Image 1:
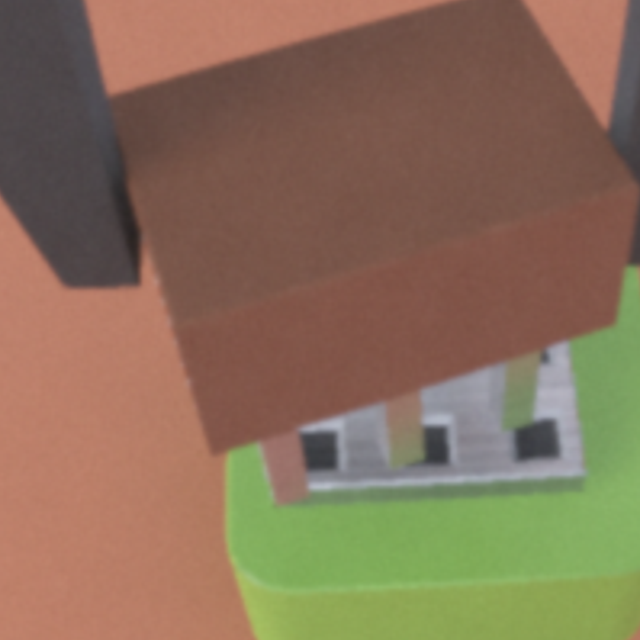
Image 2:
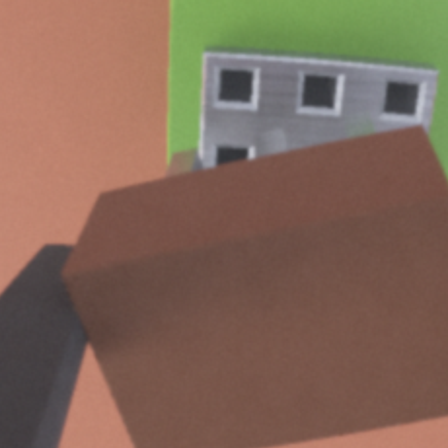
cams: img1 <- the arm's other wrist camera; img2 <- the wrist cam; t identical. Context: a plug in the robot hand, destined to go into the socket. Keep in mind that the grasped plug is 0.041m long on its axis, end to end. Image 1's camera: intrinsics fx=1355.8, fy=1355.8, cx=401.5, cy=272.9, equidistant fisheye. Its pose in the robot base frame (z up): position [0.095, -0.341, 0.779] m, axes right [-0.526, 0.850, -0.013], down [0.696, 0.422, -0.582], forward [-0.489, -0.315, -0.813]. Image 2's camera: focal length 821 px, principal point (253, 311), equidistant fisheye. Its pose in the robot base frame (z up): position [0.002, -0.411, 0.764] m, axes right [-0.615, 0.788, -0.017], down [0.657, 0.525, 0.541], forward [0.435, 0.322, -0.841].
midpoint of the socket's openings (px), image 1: (423, 393)
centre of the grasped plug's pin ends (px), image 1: (381, 402)
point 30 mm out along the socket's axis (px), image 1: (423, 227)
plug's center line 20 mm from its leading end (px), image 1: (372, 290)
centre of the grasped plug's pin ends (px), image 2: (282, 182)
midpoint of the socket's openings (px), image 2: (316, 132)
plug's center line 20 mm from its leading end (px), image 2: (282, 248)
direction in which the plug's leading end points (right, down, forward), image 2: [0.03, -0.53, 0.85]
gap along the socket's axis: 7 mm
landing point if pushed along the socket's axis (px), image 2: (281, 162)
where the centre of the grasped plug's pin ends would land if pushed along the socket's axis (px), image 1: (383, 436)
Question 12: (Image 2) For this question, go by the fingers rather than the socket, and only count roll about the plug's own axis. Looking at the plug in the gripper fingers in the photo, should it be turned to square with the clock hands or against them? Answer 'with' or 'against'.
with
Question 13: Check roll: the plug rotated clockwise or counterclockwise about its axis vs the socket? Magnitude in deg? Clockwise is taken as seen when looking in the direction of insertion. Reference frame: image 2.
17° counterclockwise
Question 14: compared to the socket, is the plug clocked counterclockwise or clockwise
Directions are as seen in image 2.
counterclockwise
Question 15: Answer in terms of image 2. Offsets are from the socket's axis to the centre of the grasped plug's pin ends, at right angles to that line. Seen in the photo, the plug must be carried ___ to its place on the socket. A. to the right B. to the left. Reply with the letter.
A
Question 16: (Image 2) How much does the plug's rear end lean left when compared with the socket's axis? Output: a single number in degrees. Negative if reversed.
1
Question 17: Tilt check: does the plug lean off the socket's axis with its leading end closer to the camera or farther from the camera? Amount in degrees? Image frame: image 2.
1° farther
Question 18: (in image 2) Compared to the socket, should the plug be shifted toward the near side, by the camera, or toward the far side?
Toward the near side, 4 mm.
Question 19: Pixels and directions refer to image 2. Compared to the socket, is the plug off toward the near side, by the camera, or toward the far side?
Toward the far side, 4 mm.
